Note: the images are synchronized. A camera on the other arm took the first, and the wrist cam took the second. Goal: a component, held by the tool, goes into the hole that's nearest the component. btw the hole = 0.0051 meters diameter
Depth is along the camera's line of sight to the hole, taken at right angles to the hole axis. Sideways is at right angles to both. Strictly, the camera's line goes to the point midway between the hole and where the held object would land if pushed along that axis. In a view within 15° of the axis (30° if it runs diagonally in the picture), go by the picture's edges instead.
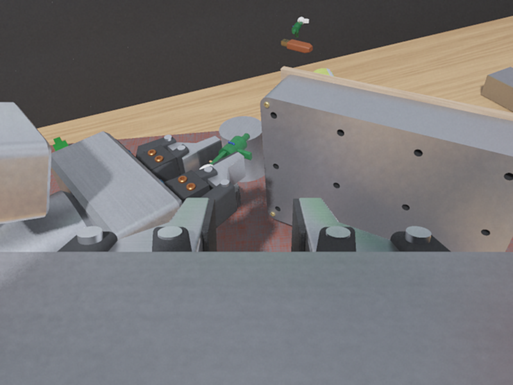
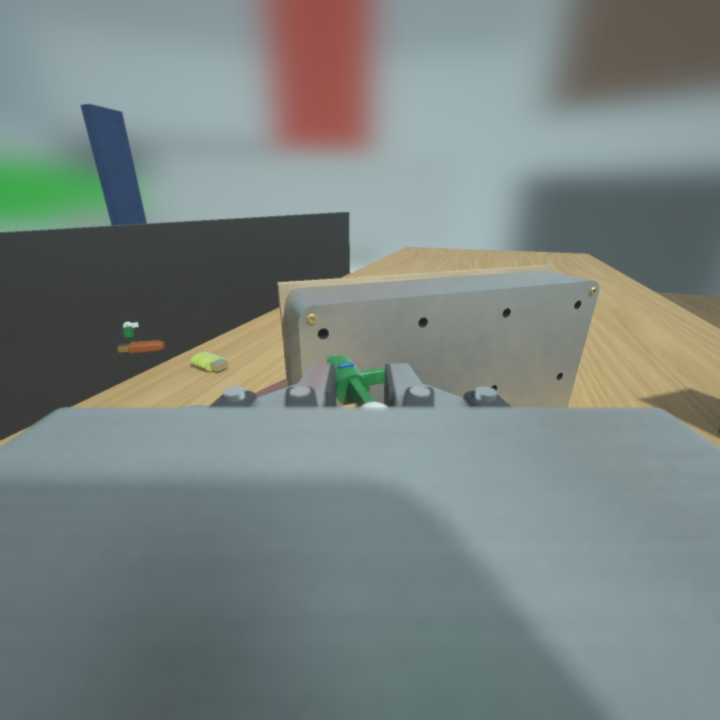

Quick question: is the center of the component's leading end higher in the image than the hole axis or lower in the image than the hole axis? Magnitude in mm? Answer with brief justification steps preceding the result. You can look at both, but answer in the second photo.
Leading end at [332, 360], hole at [323, 333]
Gap along the axis ≈ 27.5 mm
Pushed straight in, it lands at [314, 335]
Its miss has a component of 0.7 px toward the bottom of the picture
Scale that way ≈ 2.24 px/mm
Offset = 0.7 / 2.24 = 0.3 mm
Answer: Lower, 0.3 mm
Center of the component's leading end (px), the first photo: [247, 135]
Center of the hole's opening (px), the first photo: [273, 115]
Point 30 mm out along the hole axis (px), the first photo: [250, 139]
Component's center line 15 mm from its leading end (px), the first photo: [234, 148]
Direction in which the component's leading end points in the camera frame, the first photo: [0.52, -0.60, 0.61]
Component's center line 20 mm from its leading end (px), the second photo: [349, 385]
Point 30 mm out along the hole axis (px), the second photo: [344, 360]
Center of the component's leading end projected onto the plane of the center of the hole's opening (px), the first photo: [268, 114]
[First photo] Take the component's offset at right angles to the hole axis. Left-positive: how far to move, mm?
-2.7 mm
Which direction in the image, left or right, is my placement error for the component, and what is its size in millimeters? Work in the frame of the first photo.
Left, 2.7 mm
